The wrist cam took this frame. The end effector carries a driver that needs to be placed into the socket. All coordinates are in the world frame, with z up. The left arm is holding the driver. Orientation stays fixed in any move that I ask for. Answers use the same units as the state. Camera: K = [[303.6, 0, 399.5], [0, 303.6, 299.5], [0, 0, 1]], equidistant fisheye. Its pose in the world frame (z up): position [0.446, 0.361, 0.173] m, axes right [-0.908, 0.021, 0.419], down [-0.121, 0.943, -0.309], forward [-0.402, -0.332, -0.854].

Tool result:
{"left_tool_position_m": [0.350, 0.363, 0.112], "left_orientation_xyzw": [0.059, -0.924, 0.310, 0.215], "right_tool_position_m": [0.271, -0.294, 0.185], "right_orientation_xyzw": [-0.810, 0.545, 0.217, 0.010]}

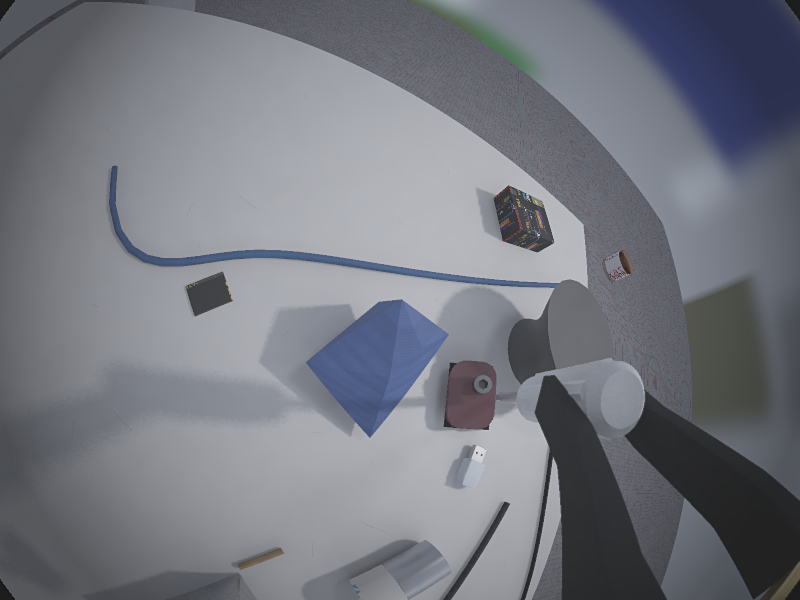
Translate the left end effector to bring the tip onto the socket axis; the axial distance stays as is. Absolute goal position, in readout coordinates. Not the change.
[0.360, 0.353, 0.106]
